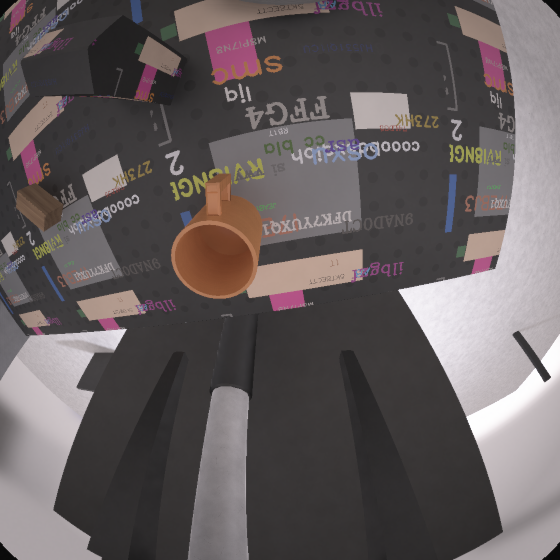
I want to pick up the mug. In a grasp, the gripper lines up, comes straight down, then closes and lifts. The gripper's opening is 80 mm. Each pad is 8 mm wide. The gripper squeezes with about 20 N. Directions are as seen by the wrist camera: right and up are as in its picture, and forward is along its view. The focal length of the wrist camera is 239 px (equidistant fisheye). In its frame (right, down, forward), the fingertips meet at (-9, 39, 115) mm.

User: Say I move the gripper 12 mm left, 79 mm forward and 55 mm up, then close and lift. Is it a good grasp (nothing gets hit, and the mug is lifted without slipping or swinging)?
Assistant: No

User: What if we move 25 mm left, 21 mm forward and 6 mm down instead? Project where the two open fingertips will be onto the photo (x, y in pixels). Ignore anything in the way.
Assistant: (163, 351) and (289, 354)

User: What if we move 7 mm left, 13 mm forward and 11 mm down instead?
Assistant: (185, 365) and (321, 366)

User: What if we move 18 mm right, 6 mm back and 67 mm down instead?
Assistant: (226, 462) and (361, 456)

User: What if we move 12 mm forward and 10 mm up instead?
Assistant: (193, 332) and (335, 330)
